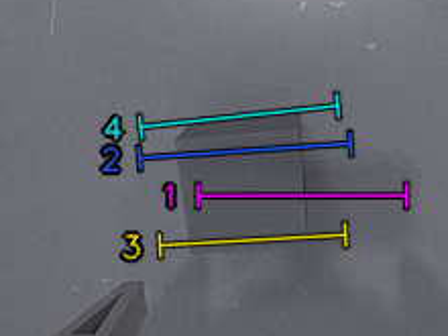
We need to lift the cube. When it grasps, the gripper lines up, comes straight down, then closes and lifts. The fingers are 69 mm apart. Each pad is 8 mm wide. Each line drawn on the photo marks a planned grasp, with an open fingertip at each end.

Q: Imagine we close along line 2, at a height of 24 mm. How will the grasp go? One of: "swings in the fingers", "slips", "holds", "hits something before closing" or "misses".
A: holds
